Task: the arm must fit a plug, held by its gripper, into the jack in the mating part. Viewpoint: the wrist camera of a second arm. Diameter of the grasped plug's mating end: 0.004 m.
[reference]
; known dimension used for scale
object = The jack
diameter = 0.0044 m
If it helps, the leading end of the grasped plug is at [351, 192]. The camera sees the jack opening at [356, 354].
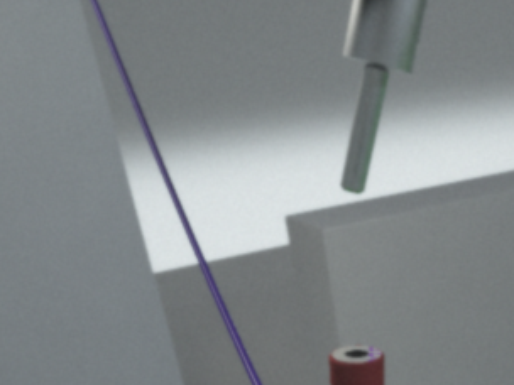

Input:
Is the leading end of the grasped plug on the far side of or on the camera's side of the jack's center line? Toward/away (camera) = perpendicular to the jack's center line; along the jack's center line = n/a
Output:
camera's side
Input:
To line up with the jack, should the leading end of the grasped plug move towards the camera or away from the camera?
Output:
away
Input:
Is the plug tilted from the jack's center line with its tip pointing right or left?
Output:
left
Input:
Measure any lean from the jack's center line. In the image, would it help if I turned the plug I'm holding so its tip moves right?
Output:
Yes
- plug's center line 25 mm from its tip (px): [388, 11]
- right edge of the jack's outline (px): [369, 353]
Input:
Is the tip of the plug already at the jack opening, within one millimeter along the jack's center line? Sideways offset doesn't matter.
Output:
no
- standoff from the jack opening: 27 mm
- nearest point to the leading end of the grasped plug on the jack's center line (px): [351, 190]
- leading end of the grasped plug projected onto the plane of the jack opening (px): [356, 356]
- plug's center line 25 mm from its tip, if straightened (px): [346, 5]
